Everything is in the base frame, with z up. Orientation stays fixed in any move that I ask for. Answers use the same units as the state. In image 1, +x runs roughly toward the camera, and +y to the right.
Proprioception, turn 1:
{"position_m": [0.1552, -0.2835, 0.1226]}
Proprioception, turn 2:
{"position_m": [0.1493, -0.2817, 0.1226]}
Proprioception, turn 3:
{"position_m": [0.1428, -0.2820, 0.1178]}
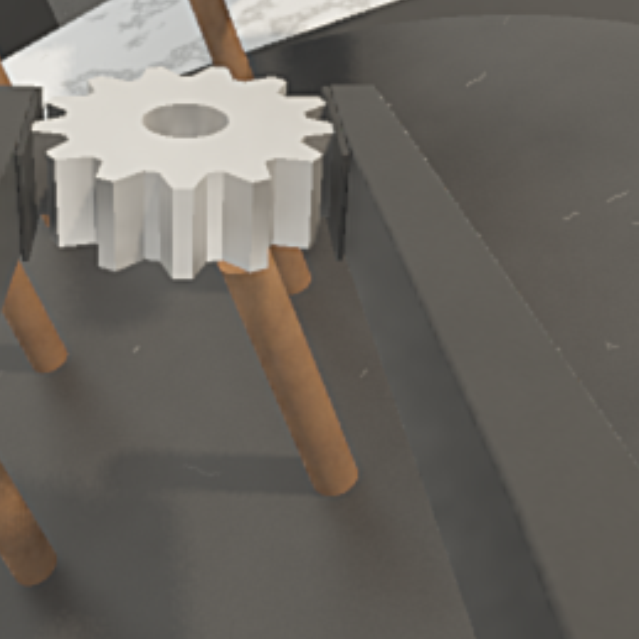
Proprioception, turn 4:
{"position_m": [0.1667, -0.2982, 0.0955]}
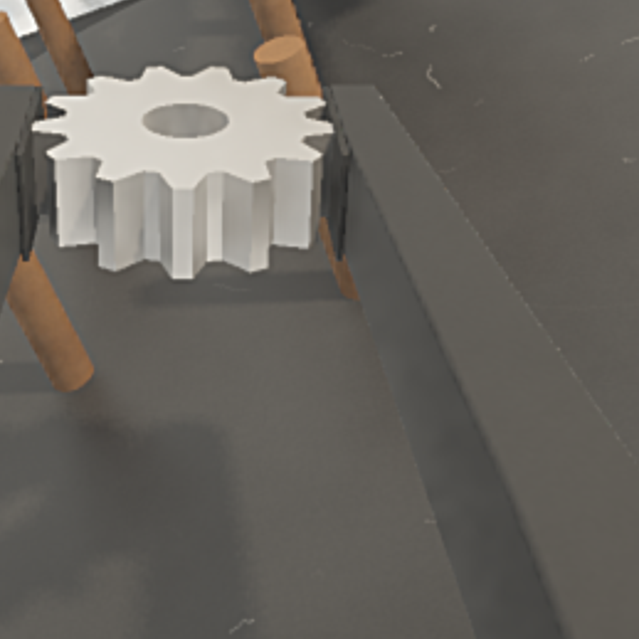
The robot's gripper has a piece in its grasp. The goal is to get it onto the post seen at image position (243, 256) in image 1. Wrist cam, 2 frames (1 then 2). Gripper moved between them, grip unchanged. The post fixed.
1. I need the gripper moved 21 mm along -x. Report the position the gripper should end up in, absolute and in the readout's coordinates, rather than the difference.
[0.1457, -0.2982, 0.0955]

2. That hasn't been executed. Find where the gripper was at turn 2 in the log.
[0.1493, -0.2817, 0.1226]
